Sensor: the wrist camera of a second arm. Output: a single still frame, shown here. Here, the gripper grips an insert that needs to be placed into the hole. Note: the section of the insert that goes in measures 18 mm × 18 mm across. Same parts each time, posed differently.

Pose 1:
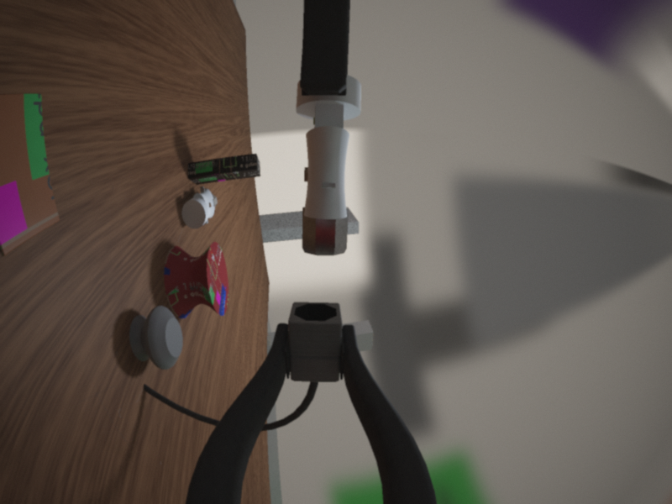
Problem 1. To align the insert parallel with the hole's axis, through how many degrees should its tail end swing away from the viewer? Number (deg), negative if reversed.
0
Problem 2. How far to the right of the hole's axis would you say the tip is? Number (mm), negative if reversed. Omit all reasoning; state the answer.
3
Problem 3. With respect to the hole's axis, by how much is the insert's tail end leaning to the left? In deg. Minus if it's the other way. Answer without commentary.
0
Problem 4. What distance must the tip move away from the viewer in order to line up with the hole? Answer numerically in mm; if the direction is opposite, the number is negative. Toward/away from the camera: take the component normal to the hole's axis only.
-1
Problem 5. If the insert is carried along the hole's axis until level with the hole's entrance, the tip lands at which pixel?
[322, 310]
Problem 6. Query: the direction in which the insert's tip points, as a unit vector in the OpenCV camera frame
[-0.03, 0.98, 0.21]

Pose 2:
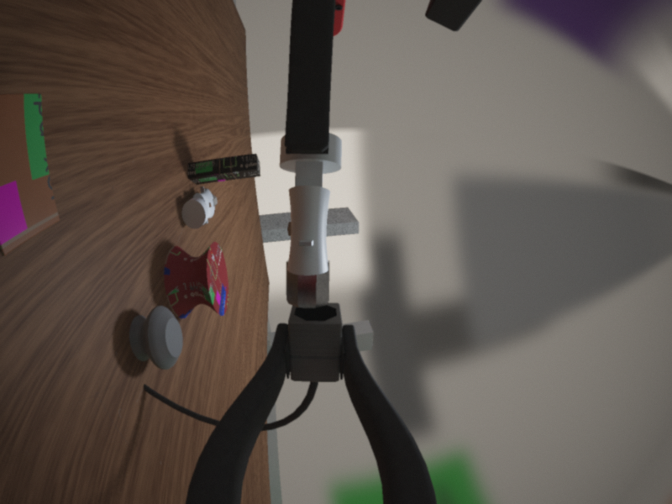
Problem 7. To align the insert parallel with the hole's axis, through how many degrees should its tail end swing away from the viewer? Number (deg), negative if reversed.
-7
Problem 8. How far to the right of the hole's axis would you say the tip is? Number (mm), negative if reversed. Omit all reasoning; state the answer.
-3
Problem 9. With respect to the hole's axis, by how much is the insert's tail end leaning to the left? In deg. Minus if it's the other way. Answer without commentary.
0
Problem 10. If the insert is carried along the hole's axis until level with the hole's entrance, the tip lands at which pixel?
[308, 311]
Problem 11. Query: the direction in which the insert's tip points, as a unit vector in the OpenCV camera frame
[-0.02, 1.00, 0.09]

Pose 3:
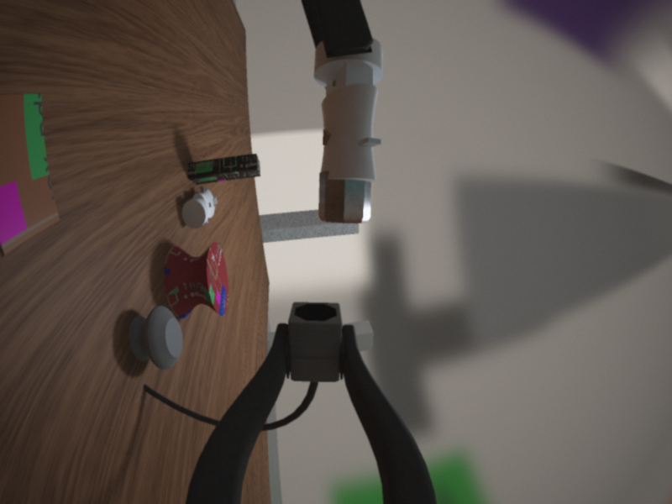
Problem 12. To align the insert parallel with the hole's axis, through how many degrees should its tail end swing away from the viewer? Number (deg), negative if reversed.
-1
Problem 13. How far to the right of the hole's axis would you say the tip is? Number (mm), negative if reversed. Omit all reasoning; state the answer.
10
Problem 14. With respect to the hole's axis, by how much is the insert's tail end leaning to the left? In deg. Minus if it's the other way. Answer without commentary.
0
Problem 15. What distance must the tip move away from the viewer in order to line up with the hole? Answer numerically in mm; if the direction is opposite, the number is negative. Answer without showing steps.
7
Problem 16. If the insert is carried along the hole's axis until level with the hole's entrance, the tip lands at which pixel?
[339, 319]
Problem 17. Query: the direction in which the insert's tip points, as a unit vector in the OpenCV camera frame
[-0.03, 0.98, 0.19]

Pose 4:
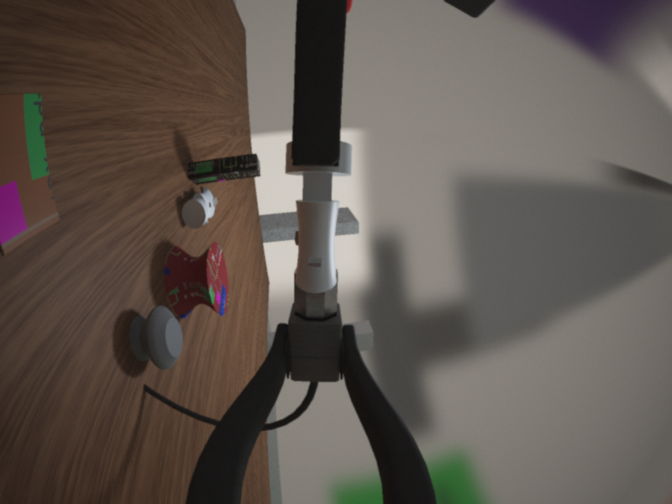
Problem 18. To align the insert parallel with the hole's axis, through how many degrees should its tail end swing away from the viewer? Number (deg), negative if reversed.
0
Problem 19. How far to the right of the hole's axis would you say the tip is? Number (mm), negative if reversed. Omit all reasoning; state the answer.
0
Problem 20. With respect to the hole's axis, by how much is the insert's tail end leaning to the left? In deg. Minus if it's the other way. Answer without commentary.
0
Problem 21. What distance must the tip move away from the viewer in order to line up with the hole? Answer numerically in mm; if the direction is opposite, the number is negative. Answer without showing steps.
0
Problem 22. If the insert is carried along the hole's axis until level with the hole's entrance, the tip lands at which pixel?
[315, 311]
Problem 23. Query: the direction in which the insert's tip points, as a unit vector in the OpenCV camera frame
[-0.03, 0.98, 0.21]

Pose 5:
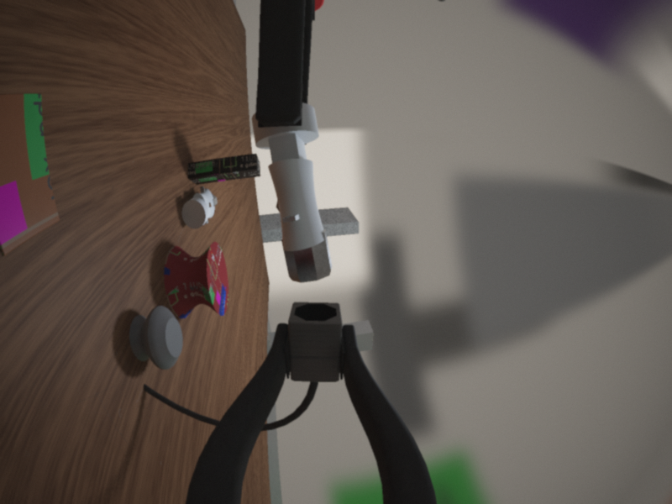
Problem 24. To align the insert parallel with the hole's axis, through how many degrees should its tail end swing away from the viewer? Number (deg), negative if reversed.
-1
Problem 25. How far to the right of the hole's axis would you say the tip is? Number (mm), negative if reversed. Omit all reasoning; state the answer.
-2
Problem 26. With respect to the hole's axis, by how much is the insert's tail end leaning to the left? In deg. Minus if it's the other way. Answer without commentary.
11
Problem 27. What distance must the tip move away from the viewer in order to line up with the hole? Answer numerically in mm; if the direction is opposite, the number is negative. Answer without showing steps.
-2
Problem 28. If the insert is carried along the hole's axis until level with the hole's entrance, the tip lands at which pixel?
[311, 309]
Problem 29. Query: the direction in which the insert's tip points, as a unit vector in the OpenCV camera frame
[0.16, 0.97, 0.20]

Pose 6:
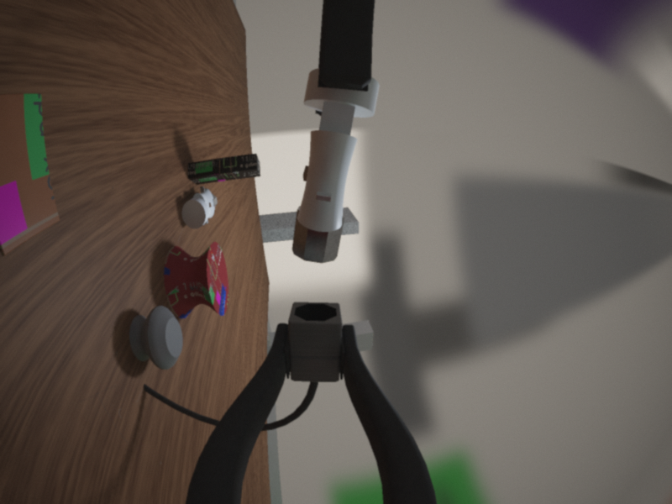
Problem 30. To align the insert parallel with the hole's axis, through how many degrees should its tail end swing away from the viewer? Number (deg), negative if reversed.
8
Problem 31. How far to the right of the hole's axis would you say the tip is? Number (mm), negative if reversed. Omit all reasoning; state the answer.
-1
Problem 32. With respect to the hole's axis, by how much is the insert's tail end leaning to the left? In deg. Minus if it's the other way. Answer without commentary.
-7
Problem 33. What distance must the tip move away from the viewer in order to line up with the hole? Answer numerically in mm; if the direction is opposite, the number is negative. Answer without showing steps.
2
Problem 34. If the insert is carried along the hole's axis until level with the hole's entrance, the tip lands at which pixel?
[313, 313]
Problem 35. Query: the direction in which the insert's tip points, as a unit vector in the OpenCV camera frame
[-0.17, 0.93, 0.33]

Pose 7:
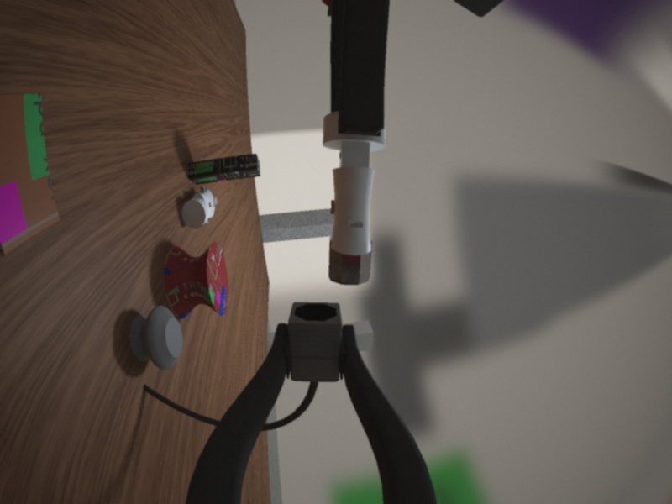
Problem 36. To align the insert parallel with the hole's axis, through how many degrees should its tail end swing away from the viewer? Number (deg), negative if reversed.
0
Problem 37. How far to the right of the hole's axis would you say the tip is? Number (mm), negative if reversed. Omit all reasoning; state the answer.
14
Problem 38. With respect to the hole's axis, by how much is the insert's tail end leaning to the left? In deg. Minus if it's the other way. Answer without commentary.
0
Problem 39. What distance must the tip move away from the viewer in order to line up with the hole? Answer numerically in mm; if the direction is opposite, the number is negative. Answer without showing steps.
-6
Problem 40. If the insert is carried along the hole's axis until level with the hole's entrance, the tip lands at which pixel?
[347, 306]
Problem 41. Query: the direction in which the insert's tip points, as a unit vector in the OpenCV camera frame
[-0.03, 0.98, 0.21]

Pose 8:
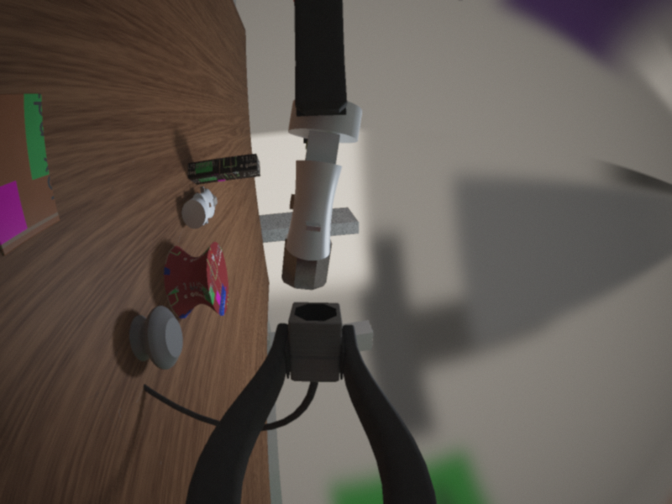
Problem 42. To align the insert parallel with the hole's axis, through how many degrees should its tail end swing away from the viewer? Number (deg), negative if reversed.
4
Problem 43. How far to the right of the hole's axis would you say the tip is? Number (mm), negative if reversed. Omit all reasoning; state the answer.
-5
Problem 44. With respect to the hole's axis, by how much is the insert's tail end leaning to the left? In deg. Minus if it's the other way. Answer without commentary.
-6
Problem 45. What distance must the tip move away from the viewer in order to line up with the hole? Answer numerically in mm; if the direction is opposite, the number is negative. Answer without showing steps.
3
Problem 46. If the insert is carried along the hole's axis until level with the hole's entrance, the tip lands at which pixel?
[303, 314]
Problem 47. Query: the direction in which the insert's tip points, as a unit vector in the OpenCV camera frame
[-0.14, 0.95, 0.26]
